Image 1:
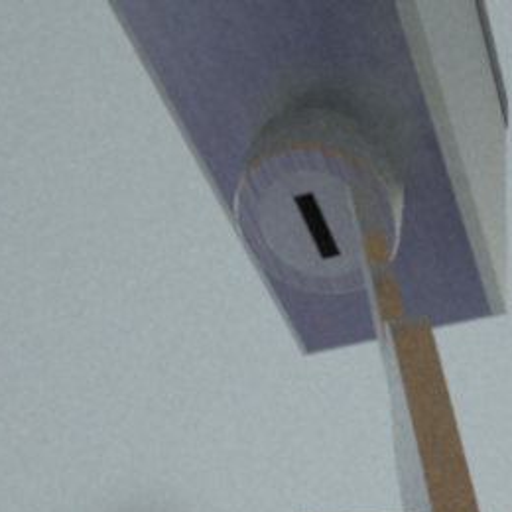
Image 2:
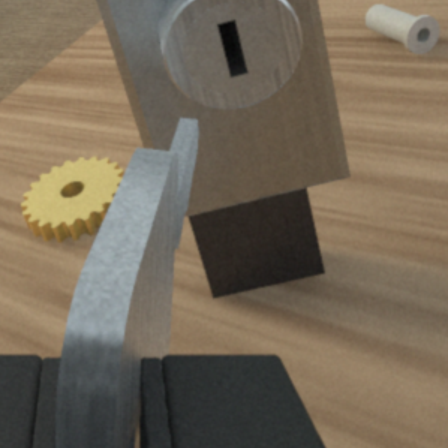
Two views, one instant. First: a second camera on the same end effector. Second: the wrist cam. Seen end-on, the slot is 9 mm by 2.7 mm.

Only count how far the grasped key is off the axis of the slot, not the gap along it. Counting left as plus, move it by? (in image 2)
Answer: -10 mm
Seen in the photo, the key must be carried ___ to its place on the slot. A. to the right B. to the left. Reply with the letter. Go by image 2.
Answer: A
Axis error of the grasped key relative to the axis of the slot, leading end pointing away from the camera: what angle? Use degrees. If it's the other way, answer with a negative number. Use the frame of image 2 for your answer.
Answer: 12
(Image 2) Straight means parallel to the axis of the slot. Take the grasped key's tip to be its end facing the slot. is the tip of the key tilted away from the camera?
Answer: yes
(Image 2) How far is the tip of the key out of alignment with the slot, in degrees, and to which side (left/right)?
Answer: 10 degrees, right
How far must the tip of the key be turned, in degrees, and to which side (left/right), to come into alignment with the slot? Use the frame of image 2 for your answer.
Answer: 10 degrees, left
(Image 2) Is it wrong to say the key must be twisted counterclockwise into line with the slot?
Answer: No
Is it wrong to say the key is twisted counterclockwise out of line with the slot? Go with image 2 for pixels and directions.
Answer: Yes
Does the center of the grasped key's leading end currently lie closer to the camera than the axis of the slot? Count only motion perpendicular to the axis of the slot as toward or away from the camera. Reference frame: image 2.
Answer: no
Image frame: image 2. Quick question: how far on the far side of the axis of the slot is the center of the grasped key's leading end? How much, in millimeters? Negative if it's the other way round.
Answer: 7
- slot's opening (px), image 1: (317, 226)
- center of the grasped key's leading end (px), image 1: (358, 190)
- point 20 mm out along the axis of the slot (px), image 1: (296, 329)
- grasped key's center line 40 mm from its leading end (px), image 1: (427, 486)
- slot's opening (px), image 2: (232, 49)
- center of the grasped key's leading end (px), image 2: (189, 139)
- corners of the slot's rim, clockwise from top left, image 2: (216, 24), (235, 19), (248, 73), (230, 77)
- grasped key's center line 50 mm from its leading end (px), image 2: (111, 432)
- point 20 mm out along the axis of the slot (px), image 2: (263, 119)
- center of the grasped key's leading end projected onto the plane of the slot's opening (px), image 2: (182, 109)
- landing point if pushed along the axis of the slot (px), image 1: (365, 150)
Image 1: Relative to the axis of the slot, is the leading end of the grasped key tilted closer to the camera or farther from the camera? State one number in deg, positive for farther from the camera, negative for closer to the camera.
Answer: -4
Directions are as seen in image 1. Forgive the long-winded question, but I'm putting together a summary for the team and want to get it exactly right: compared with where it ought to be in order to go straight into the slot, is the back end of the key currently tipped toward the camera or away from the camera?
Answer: Away
